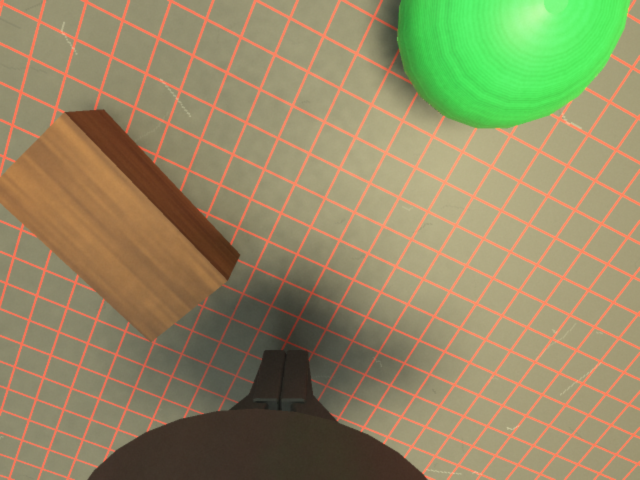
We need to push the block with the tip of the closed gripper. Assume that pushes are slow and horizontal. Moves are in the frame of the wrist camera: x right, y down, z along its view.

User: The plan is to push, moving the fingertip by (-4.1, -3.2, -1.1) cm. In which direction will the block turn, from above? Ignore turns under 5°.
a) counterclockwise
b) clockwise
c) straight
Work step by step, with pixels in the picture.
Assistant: The push goes from (286, 374) to (150, 280).
In the picture, it goes mostly left.
The center of mass is at (127, 226). Projected to the push's height, it's at (133, 221).
The push's line passes below the center of mass.
Pushing left, below the center of mass, turns it clockwise.
Answer: b
